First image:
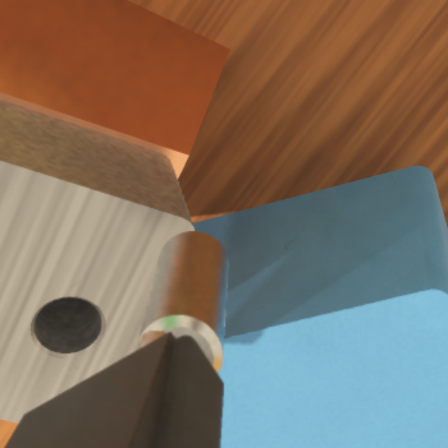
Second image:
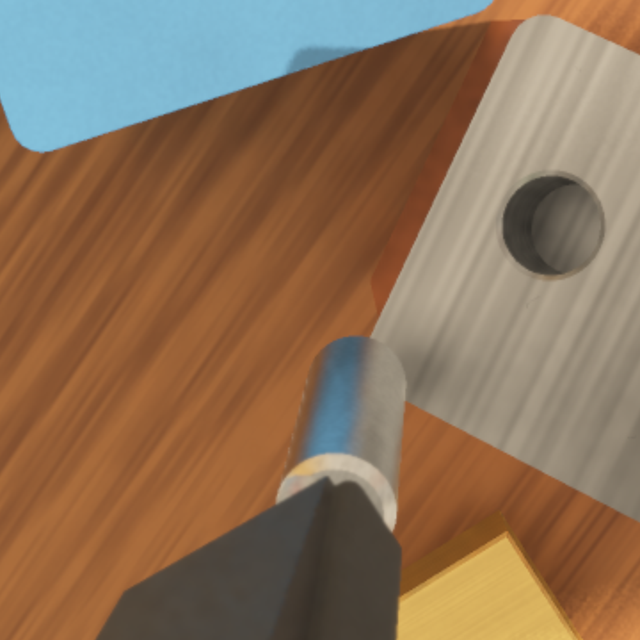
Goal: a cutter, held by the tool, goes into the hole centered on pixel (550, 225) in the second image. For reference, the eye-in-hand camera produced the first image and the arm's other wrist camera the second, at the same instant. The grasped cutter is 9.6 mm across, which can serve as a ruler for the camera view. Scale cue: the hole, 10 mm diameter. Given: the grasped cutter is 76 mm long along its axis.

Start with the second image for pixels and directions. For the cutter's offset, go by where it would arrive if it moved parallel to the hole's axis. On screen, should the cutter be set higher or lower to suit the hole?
higher
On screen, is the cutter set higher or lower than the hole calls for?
lower
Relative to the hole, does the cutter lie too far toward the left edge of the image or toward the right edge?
It lies too far toward the left edge.
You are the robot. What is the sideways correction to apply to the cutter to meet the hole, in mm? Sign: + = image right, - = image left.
+17 mm
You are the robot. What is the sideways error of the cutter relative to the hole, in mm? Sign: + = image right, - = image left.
-17 mm
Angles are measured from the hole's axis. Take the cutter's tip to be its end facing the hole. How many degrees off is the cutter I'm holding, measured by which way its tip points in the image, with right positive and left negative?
-12°
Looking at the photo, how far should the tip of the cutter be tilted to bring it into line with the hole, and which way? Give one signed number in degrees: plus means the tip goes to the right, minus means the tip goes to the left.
12°
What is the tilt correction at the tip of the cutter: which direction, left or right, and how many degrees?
Right, 12°
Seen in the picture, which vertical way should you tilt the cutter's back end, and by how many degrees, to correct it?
Up, 14°
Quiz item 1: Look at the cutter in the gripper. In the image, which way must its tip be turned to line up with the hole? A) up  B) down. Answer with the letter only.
B
